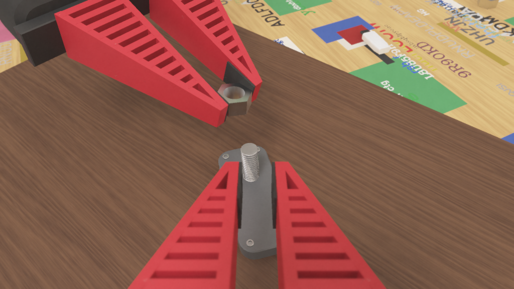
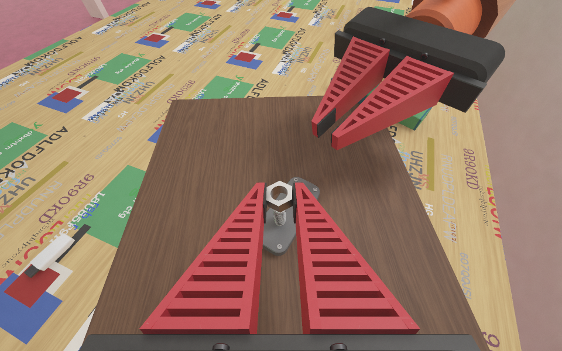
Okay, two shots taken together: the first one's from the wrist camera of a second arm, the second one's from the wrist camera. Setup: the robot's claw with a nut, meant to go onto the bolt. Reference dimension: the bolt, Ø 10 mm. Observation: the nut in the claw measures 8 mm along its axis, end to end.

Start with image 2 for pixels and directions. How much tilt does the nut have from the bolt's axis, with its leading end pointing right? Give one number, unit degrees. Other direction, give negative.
+6
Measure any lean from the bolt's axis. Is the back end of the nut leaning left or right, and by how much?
Left, 6°
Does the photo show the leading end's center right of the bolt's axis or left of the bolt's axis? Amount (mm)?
0.6 mm right
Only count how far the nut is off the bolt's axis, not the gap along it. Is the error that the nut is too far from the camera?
No
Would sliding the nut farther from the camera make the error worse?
No
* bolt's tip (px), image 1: (249, 148)
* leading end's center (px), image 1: (233, 106)
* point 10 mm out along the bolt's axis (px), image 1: (248, 136)
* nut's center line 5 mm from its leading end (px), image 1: (234, 98)
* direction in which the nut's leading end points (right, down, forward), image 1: [-0.06, 0.72, 0.69]
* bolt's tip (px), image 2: (279, 207)
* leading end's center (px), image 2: (280, 200)
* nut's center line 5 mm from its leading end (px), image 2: (279, 195)
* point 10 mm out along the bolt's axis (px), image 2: (279, 200)
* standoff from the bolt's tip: 26.9 mm
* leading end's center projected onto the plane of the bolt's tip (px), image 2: (280, 217)
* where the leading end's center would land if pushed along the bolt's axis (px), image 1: (237, 141)
